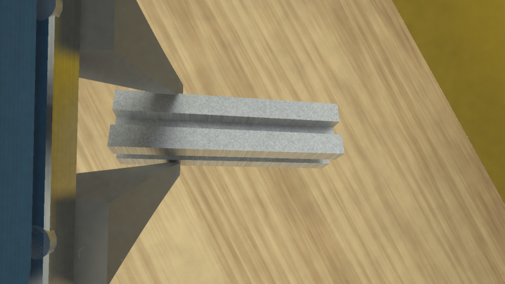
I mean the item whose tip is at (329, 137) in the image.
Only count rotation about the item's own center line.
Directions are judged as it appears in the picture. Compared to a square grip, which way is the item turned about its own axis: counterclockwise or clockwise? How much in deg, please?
22.2° counterclockwise
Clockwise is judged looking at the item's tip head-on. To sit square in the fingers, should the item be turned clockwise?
No
